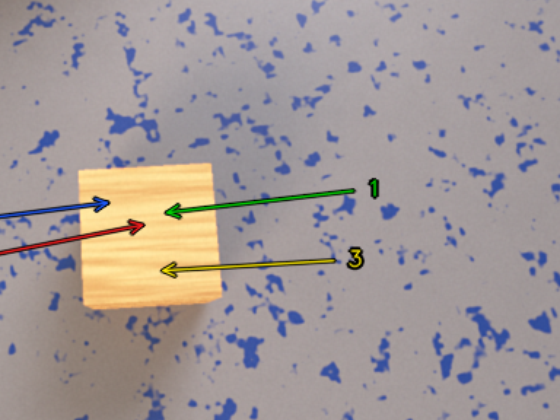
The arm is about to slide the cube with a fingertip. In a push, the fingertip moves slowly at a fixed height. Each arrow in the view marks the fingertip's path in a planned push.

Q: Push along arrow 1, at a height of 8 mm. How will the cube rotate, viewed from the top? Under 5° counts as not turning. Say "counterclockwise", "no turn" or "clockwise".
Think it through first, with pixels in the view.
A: The push goes from (353, 190) to (167, 212).
In the view, it goes mostly left.
The center of mass is at (148, 241). Projected to the push's height, it's at (147, 246).
The push's line passes above the center of mass.
Pushing left, above the center of mass, turns it counterclockwise.
Answer: counterclockwise
